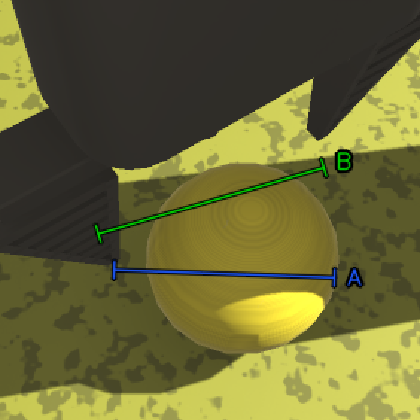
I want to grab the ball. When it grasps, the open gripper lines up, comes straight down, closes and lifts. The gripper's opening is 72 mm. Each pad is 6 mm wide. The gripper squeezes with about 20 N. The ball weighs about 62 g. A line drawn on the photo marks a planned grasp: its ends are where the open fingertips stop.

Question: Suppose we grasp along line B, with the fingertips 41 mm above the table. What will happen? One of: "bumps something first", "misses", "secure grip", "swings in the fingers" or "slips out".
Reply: slips out
